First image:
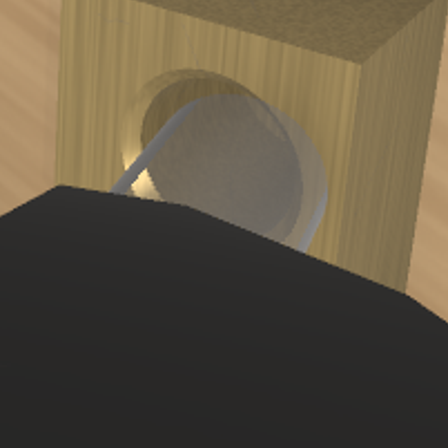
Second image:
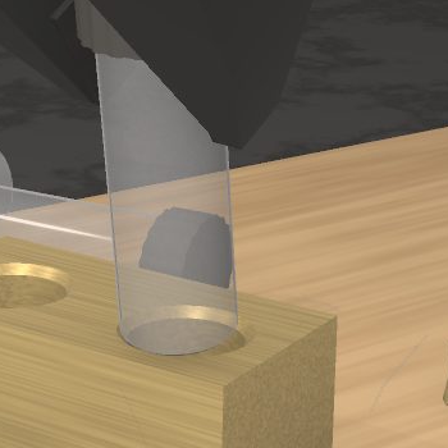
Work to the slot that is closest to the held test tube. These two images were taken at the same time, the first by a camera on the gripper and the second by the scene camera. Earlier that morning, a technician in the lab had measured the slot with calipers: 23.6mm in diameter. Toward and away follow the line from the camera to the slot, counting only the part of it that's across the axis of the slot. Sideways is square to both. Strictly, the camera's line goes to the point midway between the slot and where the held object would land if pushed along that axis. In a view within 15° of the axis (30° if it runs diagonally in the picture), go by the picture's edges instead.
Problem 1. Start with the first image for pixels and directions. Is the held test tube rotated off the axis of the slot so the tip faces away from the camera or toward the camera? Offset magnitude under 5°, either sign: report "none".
Away
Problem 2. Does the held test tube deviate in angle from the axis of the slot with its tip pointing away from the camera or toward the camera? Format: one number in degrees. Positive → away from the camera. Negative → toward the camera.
7
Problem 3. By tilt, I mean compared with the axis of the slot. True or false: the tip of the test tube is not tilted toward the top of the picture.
False
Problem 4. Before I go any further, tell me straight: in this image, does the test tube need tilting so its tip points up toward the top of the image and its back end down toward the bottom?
No
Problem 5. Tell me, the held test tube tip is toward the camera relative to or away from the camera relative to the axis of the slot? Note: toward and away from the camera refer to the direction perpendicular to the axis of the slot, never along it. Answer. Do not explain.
Toward
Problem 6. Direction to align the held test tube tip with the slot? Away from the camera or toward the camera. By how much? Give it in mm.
Away, 5.8 mm
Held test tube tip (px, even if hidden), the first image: (240, 174)
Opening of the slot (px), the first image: (207, 165)
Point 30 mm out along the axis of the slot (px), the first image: (84, 270)
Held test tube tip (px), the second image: (179, 327)
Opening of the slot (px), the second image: (186, 330)
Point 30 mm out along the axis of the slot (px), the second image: (188, 185)
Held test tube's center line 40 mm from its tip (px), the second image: (165, 140)
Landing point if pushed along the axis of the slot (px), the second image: (179, 342)
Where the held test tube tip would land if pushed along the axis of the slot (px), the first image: (251, 164)
